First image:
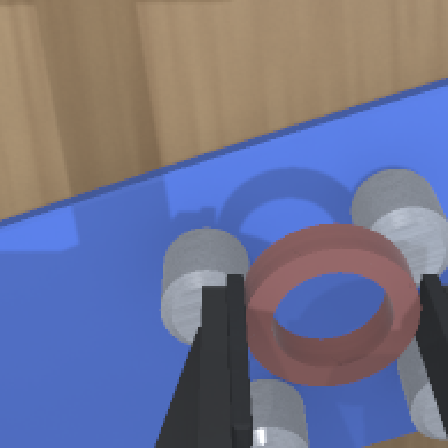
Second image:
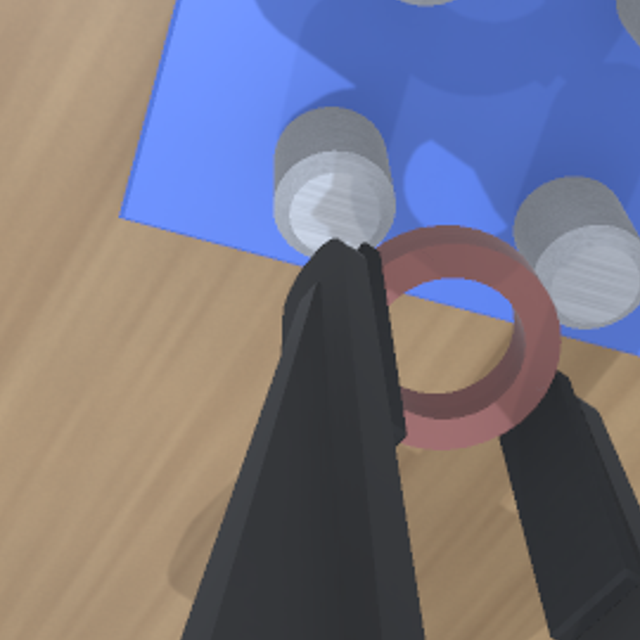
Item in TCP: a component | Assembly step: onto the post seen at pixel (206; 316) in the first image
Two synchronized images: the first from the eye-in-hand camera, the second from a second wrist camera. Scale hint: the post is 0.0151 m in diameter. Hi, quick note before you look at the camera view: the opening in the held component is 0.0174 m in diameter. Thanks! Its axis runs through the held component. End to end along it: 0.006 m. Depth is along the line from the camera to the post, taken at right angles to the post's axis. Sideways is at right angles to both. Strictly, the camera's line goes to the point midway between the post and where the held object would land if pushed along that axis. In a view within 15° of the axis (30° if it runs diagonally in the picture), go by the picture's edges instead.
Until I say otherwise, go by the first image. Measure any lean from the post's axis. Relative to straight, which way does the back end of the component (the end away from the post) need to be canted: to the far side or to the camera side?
Camera side

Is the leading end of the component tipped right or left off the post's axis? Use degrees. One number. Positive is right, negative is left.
-2

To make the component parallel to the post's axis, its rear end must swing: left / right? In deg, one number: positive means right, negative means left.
-2

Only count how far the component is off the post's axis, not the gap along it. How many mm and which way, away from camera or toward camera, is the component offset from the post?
9 mm toward the camera.

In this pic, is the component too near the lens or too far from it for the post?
Too near
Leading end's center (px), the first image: [327, 293]
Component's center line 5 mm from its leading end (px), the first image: [332, 315]
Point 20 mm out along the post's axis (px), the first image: [206, 390]
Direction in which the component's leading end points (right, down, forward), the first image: [-0.04, -0.57, 0.82]
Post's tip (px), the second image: [595, 285]
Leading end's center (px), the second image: [439, 326]
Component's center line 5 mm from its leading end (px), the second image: [446, 345]
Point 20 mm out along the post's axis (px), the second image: [636, 374]
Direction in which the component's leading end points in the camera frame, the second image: [-0.03, -0.36, 0.93]
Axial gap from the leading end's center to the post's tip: 12 mm
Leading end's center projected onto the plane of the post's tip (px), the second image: [428, 277]
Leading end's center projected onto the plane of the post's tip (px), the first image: [319, 254]

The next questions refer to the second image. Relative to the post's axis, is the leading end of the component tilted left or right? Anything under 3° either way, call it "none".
Left

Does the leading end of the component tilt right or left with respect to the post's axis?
Left

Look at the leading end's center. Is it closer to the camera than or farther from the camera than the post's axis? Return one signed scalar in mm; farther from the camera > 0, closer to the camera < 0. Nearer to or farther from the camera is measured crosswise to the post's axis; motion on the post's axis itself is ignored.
-9
